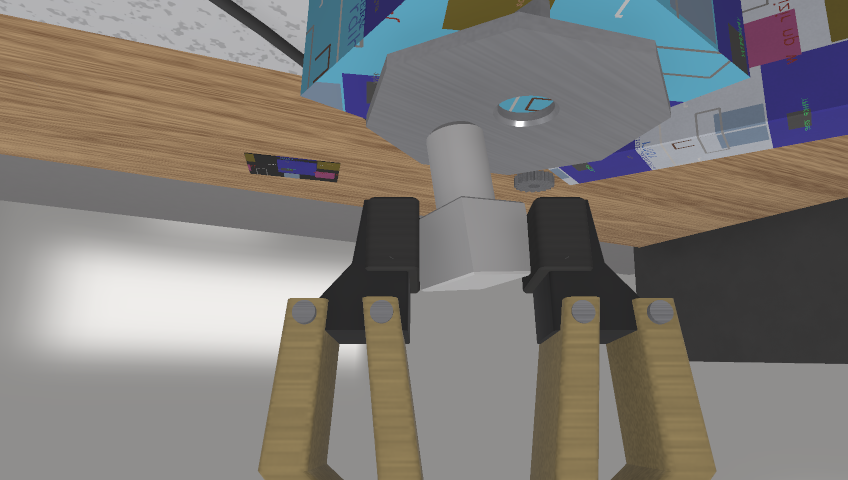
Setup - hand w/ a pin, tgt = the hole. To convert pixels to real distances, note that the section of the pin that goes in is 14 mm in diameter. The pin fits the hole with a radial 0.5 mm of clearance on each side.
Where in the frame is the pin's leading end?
(453, 131)
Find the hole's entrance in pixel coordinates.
(525, 112)
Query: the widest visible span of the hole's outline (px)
58 px
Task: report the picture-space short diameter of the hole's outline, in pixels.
26 px
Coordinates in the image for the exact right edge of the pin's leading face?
(475, 127)
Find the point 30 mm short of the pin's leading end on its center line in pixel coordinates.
(473, 250)
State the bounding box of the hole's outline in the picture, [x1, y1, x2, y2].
[497, 98, 555, 124]
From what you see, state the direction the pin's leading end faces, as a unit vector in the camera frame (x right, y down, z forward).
[-0.14, -0.96, 0.23]
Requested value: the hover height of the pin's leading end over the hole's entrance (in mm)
9.9 mm
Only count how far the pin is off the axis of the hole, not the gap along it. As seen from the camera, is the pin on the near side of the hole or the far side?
near
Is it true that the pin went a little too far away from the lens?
No
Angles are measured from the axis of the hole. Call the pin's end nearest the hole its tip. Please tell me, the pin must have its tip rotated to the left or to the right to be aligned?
To the right.
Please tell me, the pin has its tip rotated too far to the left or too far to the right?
Too far to the left.
